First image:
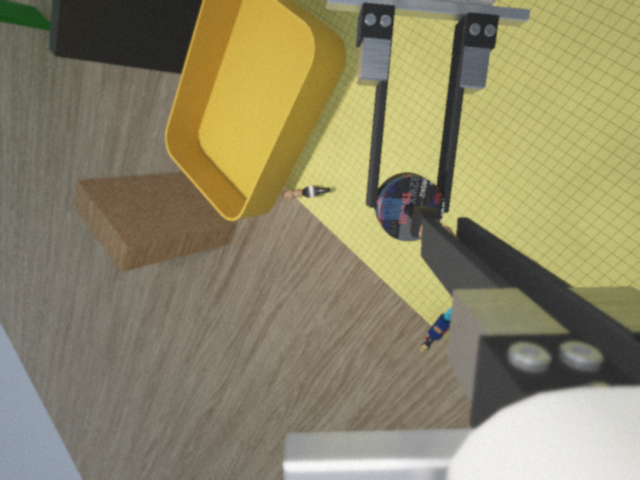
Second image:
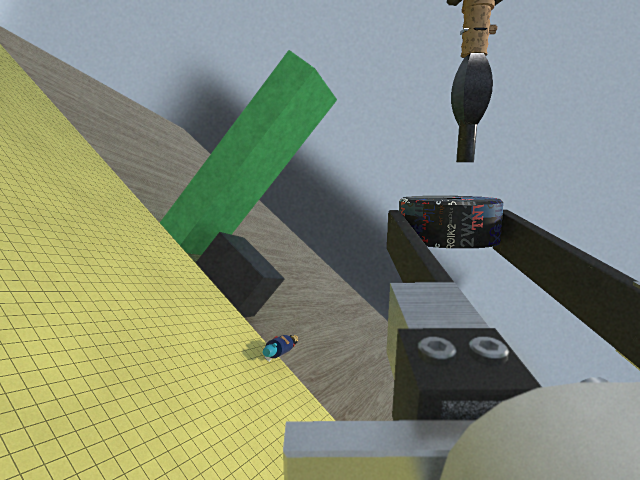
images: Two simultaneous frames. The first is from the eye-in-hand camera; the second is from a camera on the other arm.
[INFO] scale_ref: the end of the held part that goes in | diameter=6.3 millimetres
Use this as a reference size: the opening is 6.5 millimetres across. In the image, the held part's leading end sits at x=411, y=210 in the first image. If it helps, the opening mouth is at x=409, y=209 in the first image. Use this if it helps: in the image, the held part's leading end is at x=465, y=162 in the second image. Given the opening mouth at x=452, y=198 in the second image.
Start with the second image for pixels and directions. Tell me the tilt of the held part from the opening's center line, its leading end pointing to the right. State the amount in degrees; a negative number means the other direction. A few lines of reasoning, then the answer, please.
Leading end at x=465, y=162
50 mm back along its center line: x=477, y=14
If it were straight, that would be at x=473, y=16
The difference has a component of 4.0 px to the right
At about 3.11 px/mm, that's 4.0 / 3.11 = 1.3 mm
Its rear end leans asin(1.3 / 50) = 1° that way, so its leading end points to the left
Answer: -1
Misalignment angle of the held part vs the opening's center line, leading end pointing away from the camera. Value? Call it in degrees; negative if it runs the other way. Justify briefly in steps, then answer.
If it were straight, the held part would be seen about 91° from end-on
It's seen about 90° from end-on
Its rear end leans 91 - 90 = 1° nearer to the camera, so its leading end points further from the camera
Answer: 1
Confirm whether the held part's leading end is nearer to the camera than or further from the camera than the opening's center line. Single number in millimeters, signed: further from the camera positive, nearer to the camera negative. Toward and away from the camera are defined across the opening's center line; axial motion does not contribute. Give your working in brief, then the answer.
The second image: leading end at x=465, y=162, opening at x=452, y=198
The first image: leading end at x=411, y=210, opening at x=409, y=209
Let g be the gap along the axis, d the offset away from the second image's camera, and s the offset to the right in the second image
s ≈ 3.6 mm
In the second image it looks 13.2 mm out along the axis: 1.0 g + 0.06 d = 13.2
In the first image it looks 0.2 mm across the axis (right is positive): -0.93 d - 0.36 s = 0.2
Solving: g = 13.3 mm, d = -1.6 mm
Answer: -1.6
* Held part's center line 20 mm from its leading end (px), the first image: x=420, y=219
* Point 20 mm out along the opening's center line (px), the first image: x=419, y=218
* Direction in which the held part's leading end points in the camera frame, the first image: [-0.01, -0.29, 0.96]
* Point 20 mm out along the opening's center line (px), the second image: x=455, y=144
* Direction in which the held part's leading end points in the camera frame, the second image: [-0.01, 0.98, 0.19]
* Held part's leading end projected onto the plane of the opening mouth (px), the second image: x=463, y=198
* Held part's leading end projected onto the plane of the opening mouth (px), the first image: x=405, y=204
